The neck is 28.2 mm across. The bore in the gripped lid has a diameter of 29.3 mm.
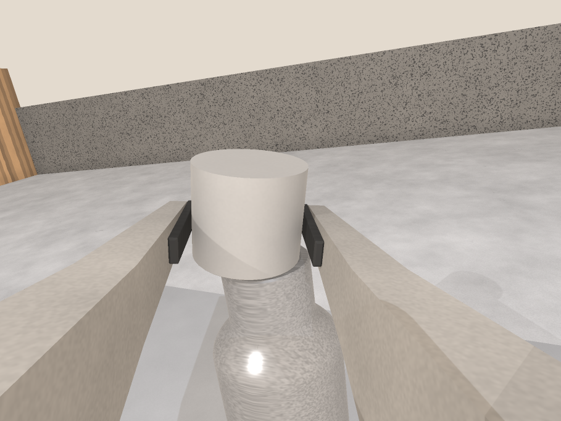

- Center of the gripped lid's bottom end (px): (246, 251)
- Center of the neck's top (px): (264, 258)
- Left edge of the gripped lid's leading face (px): (192, 251)
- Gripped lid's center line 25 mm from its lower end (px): (249, 172)
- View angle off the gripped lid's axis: 61.7 degrees
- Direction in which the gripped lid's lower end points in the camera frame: [-0.06, 0.93, 0.36]
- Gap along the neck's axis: 3.3 mm
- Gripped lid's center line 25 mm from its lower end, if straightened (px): (233, 172)
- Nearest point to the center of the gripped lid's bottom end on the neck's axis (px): (263, 248)
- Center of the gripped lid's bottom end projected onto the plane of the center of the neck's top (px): (248, 261)

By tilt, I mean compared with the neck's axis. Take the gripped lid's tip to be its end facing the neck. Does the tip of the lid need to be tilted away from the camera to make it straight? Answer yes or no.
no

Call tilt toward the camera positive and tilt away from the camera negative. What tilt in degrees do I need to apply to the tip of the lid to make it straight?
+4.4°

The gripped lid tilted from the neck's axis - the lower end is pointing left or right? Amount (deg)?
Left, 10.6 degrees

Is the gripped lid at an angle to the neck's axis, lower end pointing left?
Yes
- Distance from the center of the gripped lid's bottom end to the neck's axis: 5.1 mm
